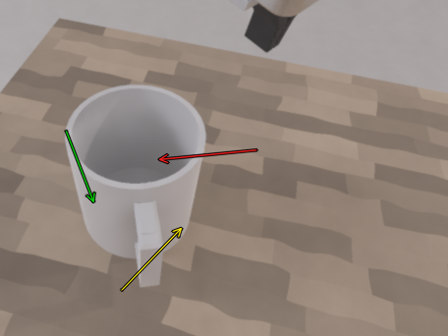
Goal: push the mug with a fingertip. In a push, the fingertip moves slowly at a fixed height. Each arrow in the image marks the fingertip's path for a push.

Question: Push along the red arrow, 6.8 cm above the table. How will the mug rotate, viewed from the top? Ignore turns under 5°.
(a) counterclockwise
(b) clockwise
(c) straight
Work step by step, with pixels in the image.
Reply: The push goes from (256, 150) to (159, 159).
In the image, it goes mostly left.
The center of mass is at (137, 188). Projected to the push's height, it's at (137, 160).
The push's line passes through the center of mass.
Pushing left, through the center of mass, slides it with almost no turn.
Answer: c
